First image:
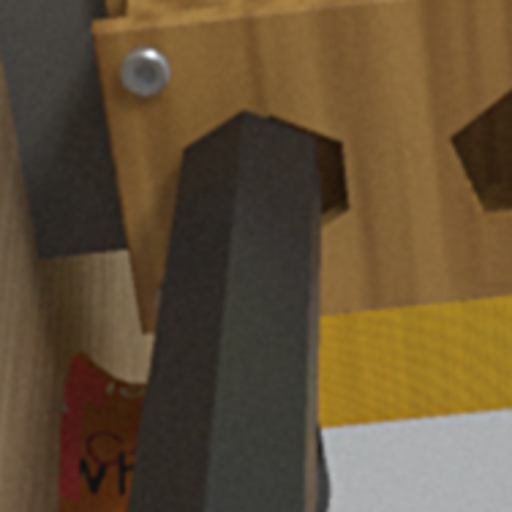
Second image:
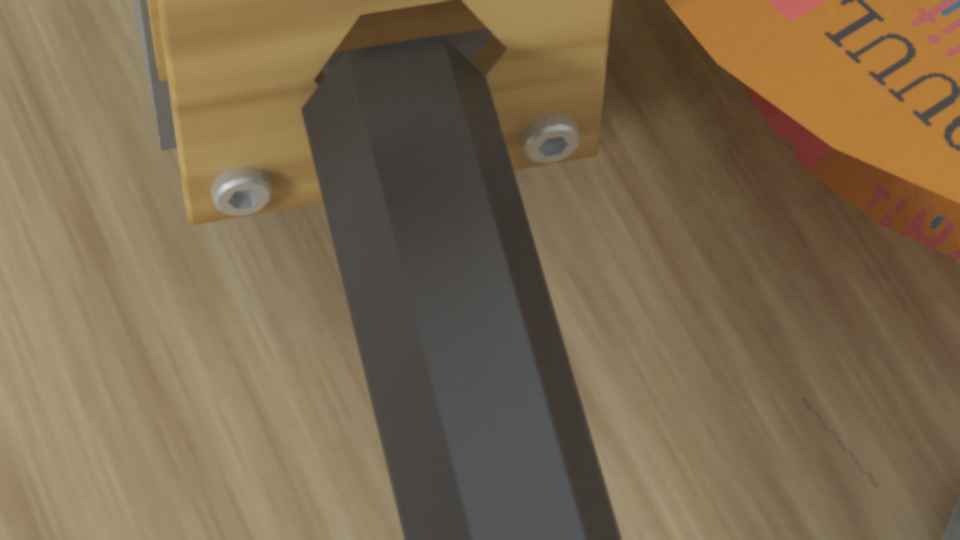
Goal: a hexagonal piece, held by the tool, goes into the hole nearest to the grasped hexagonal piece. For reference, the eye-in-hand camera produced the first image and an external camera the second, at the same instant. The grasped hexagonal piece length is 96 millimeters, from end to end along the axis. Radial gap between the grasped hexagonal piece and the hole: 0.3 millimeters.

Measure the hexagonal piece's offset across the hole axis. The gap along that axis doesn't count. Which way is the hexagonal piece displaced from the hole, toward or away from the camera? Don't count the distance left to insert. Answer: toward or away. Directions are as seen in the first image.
toward
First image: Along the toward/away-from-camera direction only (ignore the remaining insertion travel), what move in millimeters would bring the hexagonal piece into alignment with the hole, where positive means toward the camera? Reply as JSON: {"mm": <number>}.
{"mm": -2}
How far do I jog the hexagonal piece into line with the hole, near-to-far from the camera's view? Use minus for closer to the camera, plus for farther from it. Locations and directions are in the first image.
+2 mm
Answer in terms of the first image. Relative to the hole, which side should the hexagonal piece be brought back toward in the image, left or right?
Right
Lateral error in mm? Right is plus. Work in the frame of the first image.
-3 mm
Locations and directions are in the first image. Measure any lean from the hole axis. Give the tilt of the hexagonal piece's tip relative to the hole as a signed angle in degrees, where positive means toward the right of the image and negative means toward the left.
+3°
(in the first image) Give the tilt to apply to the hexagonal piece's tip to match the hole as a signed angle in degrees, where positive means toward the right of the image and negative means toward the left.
-3°
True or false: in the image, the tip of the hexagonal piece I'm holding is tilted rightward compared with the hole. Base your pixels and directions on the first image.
True
